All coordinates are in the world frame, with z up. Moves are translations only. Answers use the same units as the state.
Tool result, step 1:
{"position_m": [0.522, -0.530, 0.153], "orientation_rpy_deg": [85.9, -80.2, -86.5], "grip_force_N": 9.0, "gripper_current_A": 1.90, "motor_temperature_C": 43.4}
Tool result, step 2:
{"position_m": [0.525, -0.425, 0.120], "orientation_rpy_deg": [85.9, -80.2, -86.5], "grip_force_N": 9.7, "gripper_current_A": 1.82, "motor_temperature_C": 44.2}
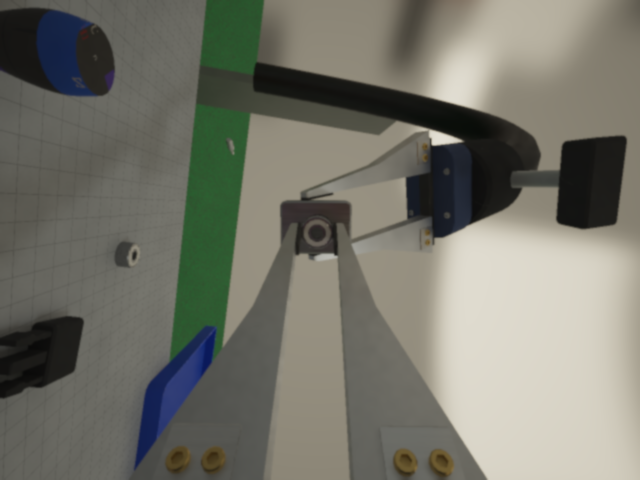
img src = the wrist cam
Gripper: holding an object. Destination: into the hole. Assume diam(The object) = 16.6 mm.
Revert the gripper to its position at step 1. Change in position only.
[-0.003, -0.105, 0.033]
